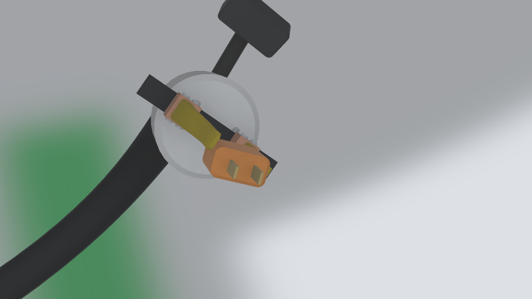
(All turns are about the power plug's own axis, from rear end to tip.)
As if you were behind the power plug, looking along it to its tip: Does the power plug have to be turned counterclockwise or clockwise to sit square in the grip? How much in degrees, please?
counterclockwise, 20 degrees
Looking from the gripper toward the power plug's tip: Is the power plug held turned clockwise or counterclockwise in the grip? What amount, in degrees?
clockwise, 20 degrees
